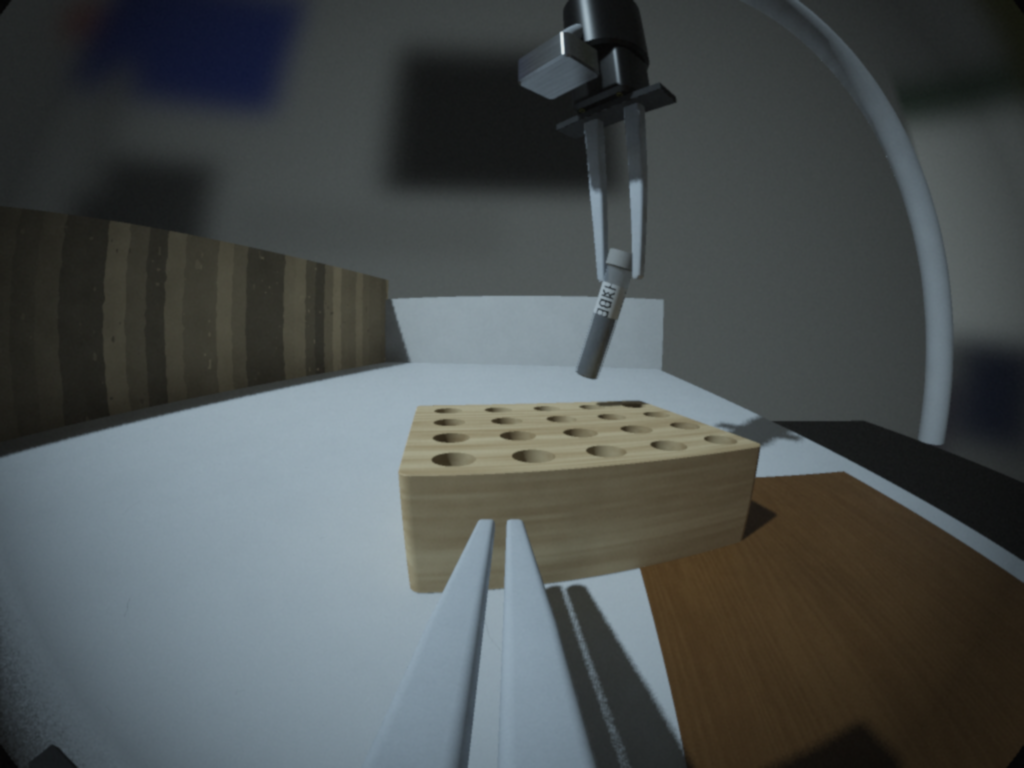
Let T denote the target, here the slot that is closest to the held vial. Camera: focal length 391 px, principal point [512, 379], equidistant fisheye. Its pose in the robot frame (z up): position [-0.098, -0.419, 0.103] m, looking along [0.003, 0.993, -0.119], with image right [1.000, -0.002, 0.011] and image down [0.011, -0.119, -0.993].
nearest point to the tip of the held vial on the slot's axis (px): [593, 375]
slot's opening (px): [591, 407]
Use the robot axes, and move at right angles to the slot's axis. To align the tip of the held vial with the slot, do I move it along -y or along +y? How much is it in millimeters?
Hard to tell from this view: probably between 9.0 mm -y and 3.0 mm +y. A closer look or another angle would help.
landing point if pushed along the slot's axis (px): [585, 406]
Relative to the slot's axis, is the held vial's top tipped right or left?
right
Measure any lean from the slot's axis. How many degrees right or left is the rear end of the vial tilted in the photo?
16° right.
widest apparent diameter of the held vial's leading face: 22 px
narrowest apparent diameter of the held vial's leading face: 5 px
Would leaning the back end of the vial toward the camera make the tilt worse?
Yes
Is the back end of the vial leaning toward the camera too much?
Yes
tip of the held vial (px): [586, 375]
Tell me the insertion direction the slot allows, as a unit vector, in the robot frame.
[0.00, 0.00, -1.00]
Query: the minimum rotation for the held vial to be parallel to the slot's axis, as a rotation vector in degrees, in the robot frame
[-11, -15, 0]
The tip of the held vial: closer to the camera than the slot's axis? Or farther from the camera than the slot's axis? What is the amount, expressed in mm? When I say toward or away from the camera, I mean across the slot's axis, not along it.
Unclear from this view: probably between 6.0 mm closer and 10.0 mm farther. I'd look again from closer, or from another side.
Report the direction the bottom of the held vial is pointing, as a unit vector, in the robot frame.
[-0.25, 0.18, -0.95]
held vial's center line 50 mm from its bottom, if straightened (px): [587, 302]
